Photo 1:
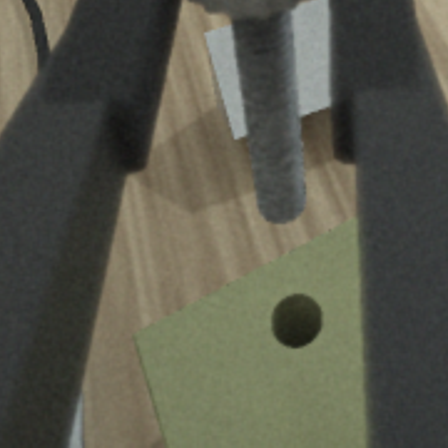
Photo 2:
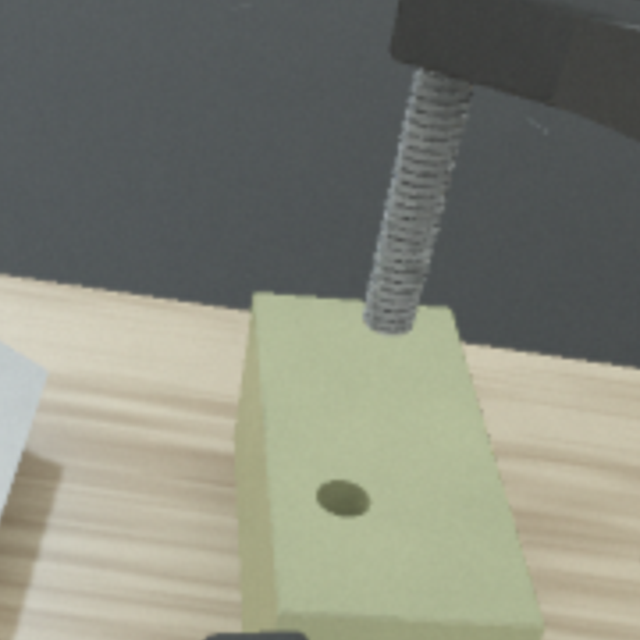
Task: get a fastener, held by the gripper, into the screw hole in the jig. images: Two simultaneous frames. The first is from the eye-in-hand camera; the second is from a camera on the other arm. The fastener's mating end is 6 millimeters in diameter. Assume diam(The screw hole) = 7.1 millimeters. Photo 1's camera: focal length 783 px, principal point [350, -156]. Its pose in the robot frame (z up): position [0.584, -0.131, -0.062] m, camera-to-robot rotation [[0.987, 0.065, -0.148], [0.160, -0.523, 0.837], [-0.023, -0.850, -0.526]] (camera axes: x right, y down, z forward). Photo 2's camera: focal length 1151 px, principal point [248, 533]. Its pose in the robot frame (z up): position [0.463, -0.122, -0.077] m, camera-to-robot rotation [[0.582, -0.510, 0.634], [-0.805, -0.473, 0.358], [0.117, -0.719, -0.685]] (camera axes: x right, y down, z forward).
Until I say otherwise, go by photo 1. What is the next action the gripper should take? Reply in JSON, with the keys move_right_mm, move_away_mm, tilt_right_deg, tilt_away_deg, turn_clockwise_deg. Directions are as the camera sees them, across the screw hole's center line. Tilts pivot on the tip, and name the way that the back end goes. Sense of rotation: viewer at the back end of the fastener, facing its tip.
{"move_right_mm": 0.2, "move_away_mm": 0.3, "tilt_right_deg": 0, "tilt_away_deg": 0, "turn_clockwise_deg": 0}
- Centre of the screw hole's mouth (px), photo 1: [296, 320]
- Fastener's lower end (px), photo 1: [281, 202]
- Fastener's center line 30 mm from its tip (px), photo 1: [261, 14]
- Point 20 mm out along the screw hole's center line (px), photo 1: [287, 233]
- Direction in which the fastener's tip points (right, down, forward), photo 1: [0.02, 0.85, 0.53]
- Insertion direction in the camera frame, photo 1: [0.02, 0.85, 0.53]
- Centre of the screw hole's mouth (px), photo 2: [343, 498]
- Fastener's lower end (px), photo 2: [387, 322]
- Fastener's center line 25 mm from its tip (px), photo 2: [439, 103]
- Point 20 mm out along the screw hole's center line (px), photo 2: [373, 370]
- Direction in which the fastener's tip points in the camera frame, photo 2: [-0.12, 0.72, 0.68]
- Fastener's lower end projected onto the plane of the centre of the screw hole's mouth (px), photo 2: [345, 500]
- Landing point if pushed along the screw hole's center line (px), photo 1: [295, 322]
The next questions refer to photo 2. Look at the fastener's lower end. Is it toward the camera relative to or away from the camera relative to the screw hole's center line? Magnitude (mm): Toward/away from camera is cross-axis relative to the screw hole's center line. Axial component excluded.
Toward, 0.2 mm
